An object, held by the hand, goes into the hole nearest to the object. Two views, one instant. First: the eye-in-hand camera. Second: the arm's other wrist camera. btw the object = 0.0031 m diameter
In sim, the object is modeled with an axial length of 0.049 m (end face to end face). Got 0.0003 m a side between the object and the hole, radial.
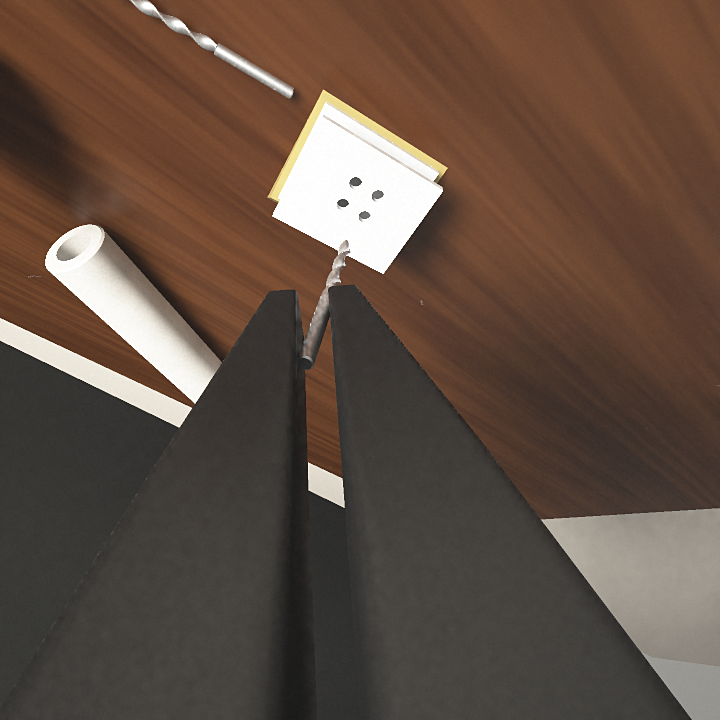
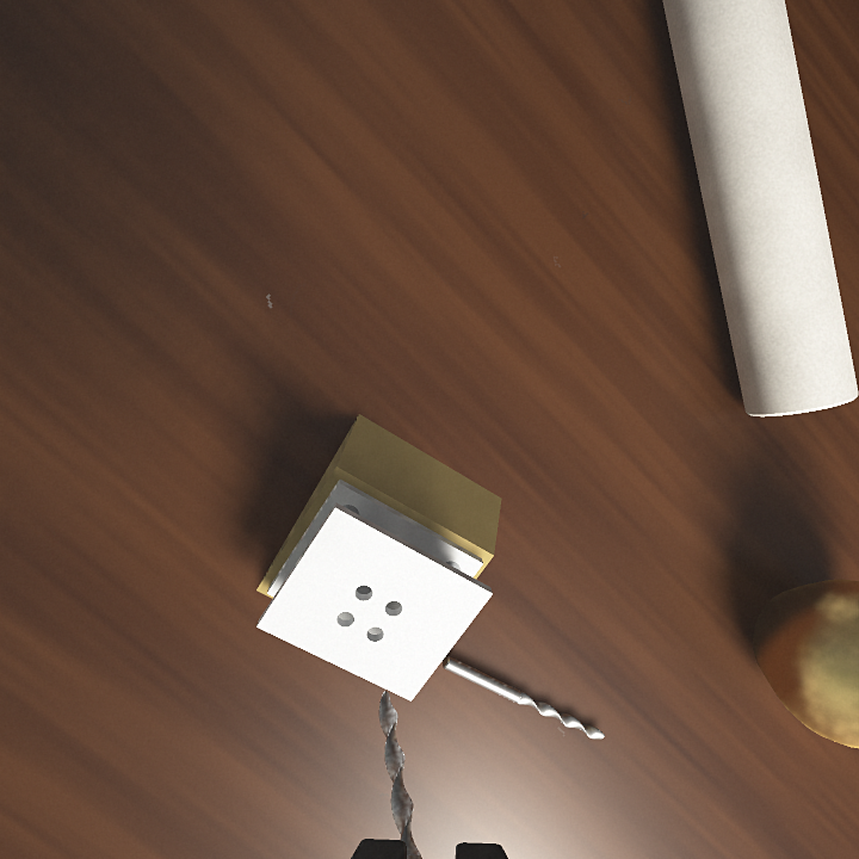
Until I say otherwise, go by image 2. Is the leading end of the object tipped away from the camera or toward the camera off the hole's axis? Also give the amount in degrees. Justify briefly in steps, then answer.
If it were straight, the object would be seen about 41° from end-on
It's seen about 47° from end-on
Its tail end leans 47 - 41 = 6° away from the camera, so its leading end points toward the camera
=> toward, 6 degrees
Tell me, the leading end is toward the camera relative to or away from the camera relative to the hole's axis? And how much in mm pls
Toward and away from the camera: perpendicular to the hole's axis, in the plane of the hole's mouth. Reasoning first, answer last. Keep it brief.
Image 2: leading end at (385, 697), hole at (393, 608)
Image 1: leading end at (346, 245), hole at (342, 204)
Let g be the gap along the axis, d the offset away from image 2's camera, and s the offset to the right in image 2
s ≈ -1.9 mm
In image 2 it looks 14.4 mm out along the axis: 0.56 g + 0.83 d + 0.01 s = 14.4
In image 1 it looks 9.4 mm out along the axis: 0.42 g - 0.9 d + 0.15 s = 9.4
Solving: g = 24.6 mm, d = 0.7 mm
=> away, 0.7 mm
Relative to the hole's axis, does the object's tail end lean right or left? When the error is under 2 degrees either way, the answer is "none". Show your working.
Leading end at (385, 697)
20 mm back along its center line: (402, 809)
If it were straight, that would be at (387, 802)
The difference has a component of 15.5 px right
At about 7.22 px/mm, that's 15.5 / 7.22 = 2.1 mm
Its tail end leans asin(2.1 / 20) = 6° that way, so its leading end points left
=> right
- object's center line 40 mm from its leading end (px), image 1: (315, 334)
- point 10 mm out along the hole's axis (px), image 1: (341, 220)
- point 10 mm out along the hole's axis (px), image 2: (394, 639)
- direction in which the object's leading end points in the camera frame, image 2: [-0.18, -0.38, 0.91]
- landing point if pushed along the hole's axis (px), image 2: (384, 611)
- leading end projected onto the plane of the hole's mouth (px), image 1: (349, 202)
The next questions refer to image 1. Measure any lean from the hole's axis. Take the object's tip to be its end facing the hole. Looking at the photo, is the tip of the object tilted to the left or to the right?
To the right.
